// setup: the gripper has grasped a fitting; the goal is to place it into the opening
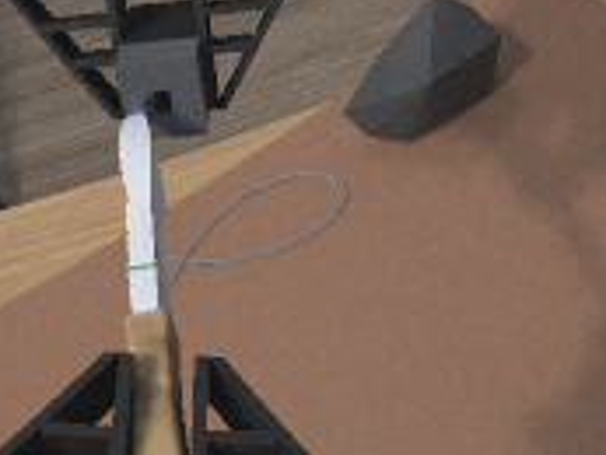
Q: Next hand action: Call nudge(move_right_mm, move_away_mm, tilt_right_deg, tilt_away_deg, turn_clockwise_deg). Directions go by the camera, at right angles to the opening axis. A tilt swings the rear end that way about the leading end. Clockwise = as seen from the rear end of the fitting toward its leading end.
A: nudge(3.9, 0.0, -7, -3, 2)
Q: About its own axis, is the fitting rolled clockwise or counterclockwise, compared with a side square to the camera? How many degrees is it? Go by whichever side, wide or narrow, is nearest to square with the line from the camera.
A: Hard to tell from this view: probably between 23° clockwise and 20° counterclockwise. A closer look or another angle would help.
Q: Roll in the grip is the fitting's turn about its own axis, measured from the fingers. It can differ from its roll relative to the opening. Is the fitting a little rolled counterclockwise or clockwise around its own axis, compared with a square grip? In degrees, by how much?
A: Can't tell exactly from this view: somewhere between 4° clockwise and 38° counterclockwise. A closer look or another angle would help.
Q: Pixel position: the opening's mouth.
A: (162, 101)
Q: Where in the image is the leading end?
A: (138, 102)
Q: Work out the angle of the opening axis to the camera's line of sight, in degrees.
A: 32°
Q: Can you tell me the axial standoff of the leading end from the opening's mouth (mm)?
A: 1.3 mm
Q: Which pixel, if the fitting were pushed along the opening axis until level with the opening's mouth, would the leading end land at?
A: (139, 98)
